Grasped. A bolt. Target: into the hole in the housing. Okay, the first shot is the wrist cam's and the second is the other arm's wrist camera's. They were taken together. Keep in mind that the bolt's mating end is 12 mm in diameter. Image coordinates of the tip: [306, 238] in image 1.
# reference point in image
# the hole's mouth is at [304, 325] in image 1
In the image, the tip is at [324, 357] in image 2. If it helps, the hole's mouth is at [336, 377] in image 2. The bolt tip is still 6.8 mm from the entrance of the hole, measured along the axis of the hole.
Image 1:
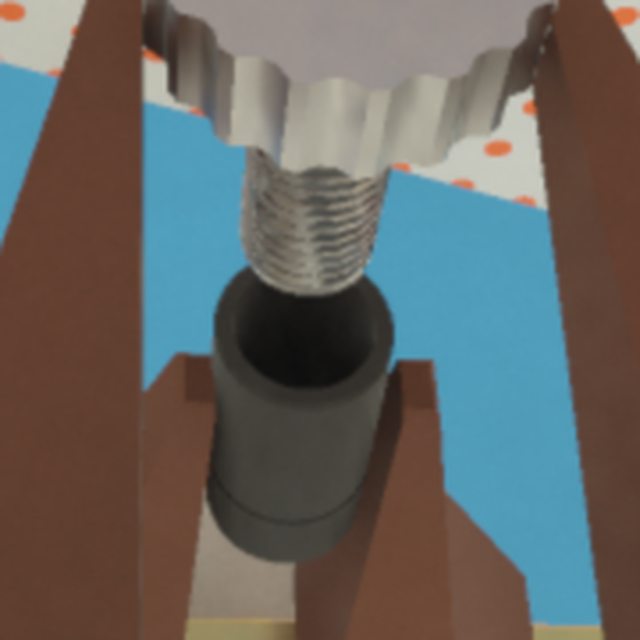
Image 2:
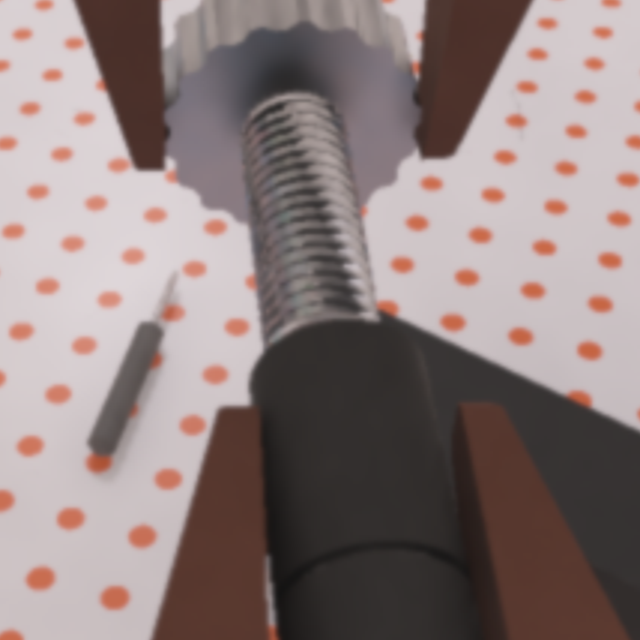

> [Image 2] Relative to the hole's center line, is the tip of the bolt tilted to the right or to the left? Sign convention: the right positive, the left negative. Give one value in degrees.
-1

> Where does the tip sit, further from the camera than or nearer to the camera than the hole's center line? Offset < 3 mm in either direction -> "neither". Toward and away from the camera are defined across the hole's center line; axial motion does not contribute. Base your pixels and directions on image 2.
further

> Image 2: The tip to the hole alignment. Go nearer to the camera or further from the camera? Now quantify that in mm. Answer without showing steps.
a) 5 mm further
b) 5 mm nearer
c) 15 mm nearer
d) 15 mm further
b

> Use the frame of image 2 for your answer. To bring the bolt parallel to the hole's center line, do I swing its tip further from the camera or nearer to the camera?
nearer

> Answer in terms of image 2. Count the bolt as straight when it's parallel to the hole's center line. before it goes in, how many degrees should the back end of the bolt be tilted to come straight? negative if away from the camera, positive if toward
-2°
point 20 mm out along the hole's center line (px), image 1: [320, 201]
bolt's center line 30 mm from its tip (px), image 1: [337, 30]
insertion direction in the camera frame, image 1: [0.00, 0.62, 0.78]
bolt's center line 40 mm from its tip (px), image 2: [286, 89]
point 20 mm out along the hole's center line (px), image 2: [311, 227]
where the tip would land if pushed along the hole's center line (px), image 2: [333, 411]
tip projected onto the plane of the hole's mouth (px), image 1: [301, 279]

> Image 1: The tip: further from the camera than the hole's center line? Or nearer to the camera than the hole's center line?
further

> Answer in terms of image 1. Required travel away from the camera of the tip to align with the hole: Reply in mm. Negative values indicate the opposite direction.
-5
